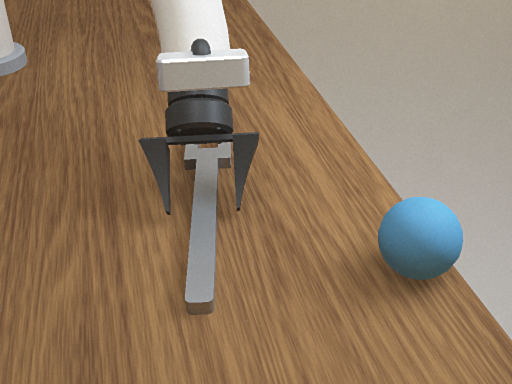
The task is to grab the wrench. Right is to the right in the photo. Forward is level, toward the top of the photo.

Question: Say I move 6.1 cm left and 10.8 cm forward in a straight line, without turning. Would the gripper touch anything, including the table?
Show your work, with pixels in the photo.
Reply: Path of the gripper's tip: [203, 212] to [151, 152]
Height above the table: 1.1 cm to 1.1 cm
After 3.9 cm, a finger hits the wrench at [216, 181].
Answer: Yes.
